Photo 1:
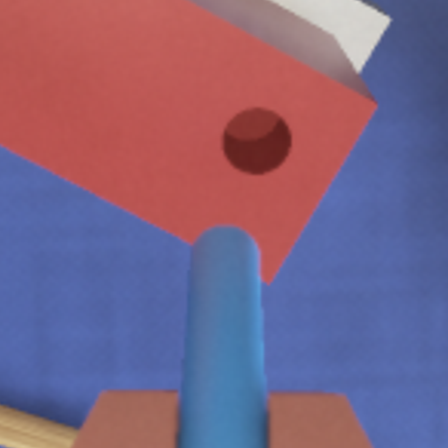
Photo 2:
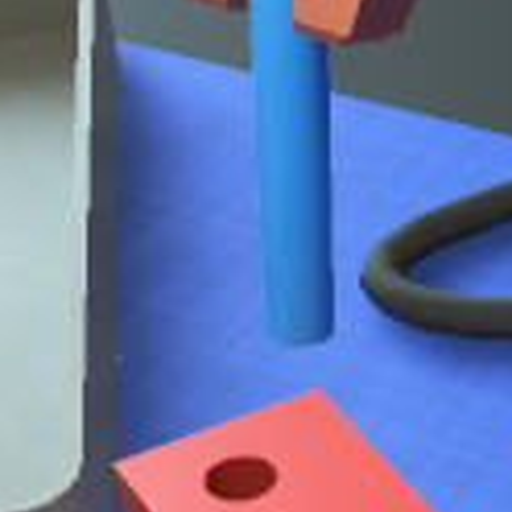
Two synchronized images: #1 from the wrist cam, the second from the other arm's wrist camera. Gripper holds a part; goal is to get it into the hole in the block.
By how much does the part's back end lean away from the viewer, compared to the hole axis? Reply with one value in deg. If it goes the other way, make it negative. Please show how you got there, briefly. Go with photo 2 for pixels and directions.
If it were straight, the part would be seen about 57° from end-on
It's seen about 59° from end-on
Its back end leans 59 - 57 = 2° away from the viewer, so its tip points toward the viewer
Answer: 2
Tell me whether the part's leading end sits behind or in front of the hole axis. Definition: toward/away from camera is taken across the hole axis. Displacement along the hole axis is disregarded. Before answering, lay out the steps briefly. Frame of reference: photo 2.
Photo 2: tip at [299, 327], hole at [240, 478]
Photo 1: tip at [224, 256], hole at [256, 141]
Let g be the gap along the axis, d the offset away from photo 2's camera, and s the offset to the right in photo 2
s ≈ 9.3 mm
In photo 2 it looks 15.4 mm out along the axis: 0.81 g + 0.59 d - 0.01 s = 15.4
In photo 1 it looks 11.8 mm out along the axis: 0.29 g + 0.87 d + 0.4 s = 11.8
Solving: g = 16.3 mm, d = 3.8 mm
Answer: Behind
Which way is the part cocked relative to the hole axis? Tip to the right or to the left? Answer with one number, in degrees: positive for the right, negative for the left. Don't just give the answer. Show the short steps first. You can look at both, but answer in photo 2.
Tip at [299, 327]
30 mm back along its center line: [290, 65]
If it were straight, that would be at [264, 71]
The difference has a component of 26.2 px to the right
At about 9.82 px/mm, that's 26.2 / 9.82 = 2.7 mm
Its back end leans asin(2.7 / 30) = 5° that way, so its tip points to the left
Answer: -5
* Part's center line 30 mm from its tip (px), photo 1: [223, 397]
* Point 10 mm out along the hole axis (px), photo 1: [263, 165]
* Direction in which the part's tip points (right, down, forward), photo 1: [0.02, -0.29, 0.96]
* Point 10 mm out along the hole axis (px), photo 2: [228, 406]
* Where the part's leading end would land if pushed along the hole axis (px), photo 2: [316, 449]
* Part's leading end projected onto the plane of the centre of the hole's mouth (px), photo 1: [218, 208]
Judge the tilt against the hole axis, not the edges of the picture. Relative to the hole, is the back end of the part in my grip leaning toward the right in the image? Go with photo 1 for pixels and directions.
No
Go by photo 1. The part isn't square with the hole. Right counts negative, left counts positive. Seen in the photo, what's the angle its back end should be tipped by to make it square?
-4°
